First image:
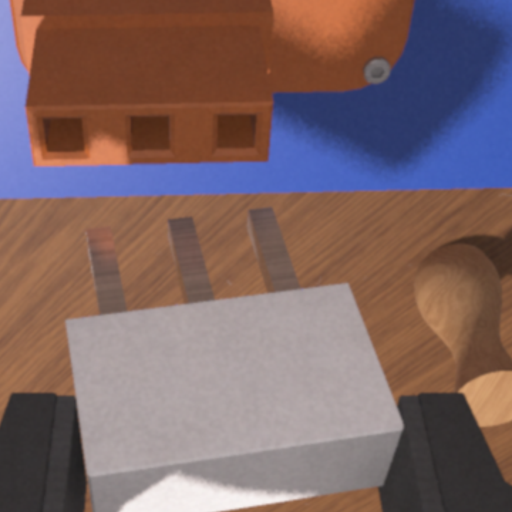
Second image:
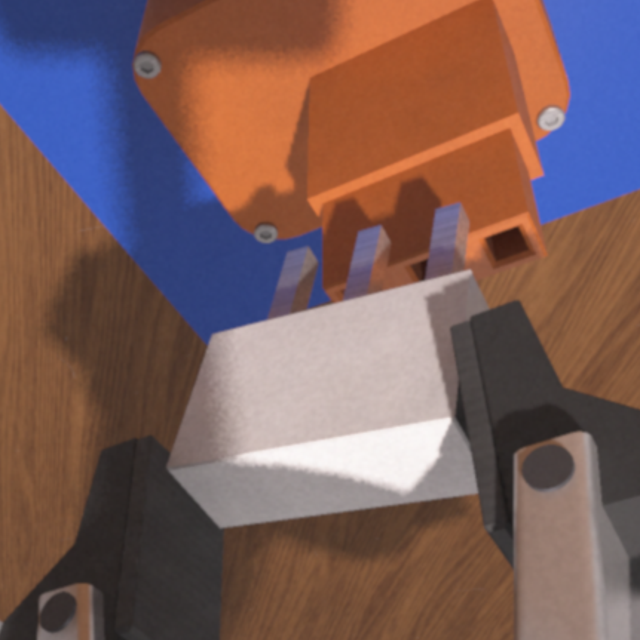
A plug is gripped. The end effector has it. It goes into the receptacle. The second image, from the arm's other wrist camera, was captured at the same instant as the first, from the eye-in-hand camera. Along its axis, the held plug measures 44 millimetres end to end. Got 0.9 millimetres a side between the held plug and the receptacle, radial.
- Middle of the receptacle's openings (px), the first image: (150, 136)
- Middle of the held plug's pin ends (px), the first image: (180, 226)
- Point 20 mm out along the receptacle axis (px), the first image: (152, 227)
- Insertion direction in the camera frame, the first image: [-0.04, -0.75, 0.66]
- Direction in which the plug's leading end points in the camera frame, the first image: [-0.18, -0.79, 0.58]
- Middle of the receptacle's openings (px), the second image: (432, 273)
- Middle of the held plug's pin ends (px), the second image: (374, 237)
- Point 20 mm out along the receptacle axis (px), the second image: (442, 369)
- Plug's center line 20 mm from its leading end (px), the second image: (354, 333)
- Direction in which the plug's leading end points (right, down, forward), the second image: [0.20, -0.73, 0.65]
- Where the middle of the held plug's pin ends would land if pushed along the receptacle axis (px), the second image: (374, 223)
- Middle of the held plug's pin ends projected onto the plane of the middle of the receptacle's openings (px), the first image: (179, 213)
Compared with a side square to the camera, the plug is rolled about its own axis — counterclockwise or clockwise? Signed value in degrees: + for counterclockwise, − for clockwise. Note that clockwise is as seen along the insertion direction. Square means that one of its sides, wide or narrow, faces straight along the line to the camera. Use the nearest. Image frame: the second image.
+33
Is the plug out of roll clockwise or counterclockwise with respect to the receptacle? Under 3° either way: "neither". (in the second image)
neither
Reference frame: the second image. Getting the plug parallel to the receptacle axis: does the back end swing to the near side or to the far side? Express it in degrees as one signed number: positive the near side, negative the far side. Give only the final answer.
-2
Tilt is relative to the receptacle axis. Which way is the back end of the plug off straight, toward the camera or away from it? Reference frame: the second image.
Toward the camera, by 2°.
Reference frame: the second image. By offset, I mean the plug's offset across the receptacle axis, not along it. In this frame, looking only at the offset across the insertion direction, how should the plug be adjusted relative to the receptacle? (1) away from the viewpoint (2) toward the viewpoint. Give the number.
1
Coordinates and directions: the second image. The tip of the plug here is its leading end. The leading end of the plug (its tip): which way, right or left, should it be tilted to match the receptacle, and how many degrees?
Left, 9°
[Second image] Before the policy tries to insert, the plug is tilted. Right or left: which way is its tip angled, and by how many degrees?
Right, 9 degrees
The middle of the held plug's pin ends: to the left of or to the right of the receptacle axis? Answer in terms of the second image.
Left
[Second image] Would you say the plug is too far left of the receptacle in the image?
Yes
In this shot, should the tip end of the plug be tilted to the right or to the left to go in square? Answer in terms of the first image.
It should be tilted to the right.
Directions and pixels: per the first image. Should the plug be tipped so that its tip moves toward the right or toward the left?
Its tip should move toward the right.
